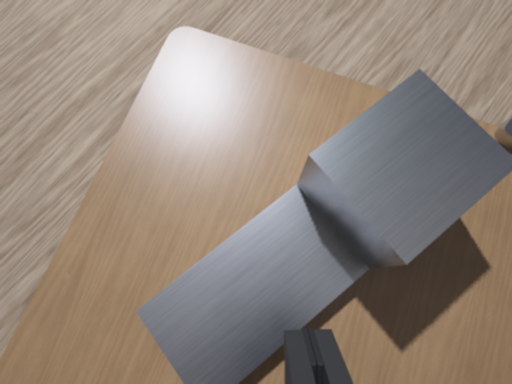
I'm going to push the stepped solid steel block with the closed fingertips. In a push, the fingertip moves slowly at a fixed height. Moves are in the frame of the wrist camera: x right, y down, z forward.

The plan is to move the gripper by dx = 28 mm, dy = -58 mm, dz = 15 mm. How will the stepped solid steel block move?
It slides along with almost no turn.
